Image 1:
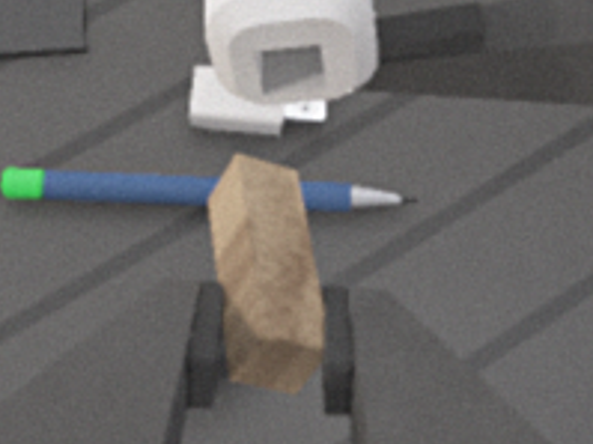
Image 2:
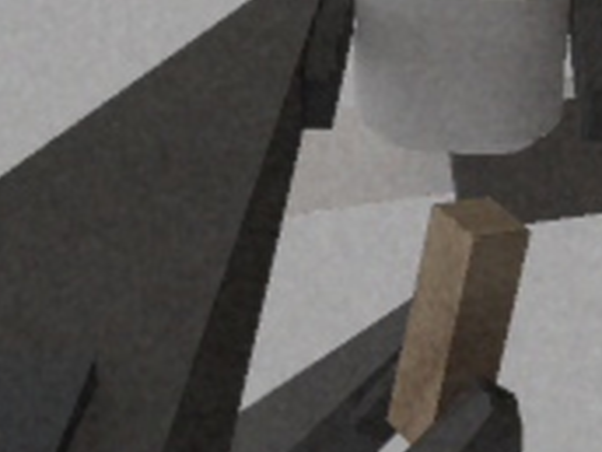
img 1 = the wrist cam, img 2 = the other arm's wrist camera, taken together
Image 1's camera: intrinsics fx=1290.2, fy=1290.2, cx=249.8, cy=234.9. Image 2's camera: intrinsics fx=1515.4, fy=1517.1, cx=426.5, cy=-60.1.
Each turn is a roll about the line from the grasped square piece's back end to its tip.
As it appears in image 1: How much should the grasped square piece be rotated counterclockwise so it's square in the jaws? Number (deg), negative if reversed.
+25
